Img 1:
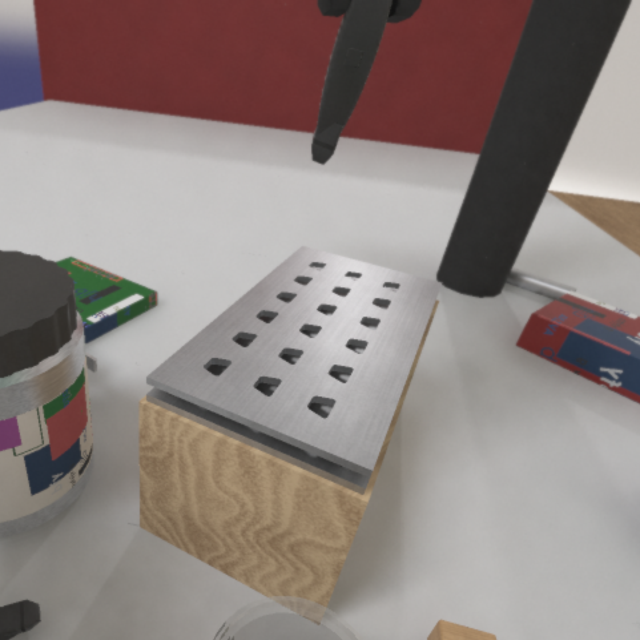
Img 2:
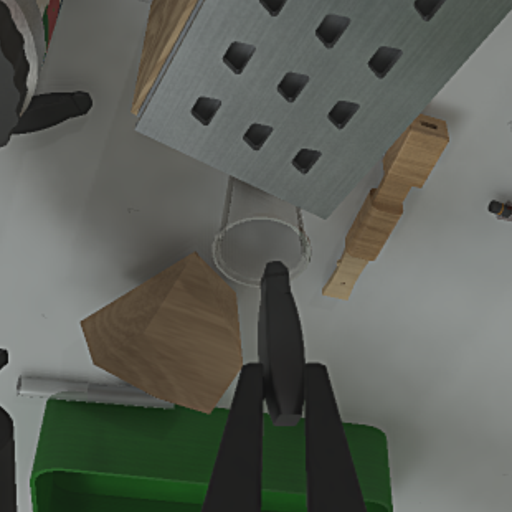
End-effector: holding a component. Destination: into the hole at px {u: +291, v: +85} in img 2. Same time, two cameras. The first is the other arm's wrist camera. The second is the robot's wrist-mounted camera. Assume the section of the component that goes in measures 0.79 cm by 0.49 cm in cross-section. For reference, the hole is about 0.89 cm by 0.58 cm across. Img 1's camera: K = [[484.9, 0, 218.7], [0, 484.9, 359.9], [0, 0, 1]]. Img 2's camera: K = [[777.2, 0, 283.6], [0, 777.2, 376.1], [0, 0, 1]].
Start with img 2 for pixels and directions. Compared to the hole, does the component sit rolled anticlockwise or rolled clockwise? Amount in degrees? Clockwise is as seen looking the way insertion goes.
18.2° anticlockwise
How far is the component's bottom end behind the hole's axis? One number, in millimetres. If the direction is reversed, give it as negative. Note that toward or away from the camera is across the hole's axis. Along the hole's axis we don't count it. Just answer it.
6.2
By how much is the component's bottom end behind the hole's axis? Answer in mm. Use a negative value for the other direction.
6.2
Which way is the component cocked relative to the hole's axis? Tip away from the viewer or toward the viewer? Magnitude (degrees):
9.9° toward
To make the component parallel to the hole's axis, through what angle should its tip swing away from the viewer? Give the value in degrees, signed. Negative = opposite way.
9.9
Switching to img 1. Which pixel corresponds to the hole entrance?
(290, 354)
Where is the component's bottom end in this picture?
(318, 159)
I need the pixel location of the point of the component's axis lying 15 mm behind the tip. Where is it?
(343, 83)
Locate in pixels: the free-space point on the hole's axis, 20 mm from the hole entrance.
(302, 293)
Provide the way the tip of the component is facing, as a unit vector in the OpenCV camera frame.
[-0.18, 0.70, 0.69]
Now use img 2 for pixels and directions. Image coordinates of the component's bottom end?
(272, 266)
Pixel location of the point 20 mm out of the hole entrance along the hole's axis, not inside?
(292, 137)
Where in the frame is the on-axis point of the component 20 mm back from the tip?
(280, 349)
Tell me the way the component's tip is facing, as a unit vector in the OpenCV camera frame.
[-0.09, -0.90, 0.43]
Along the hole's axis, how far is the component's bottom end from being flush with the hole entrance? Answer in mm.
55.1 mm
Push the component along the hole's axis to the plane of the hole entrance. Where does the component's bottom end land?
(274, 107)
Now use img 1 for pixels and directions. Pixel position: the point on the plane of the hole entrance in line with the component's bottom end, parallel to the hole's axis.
(278, 366)
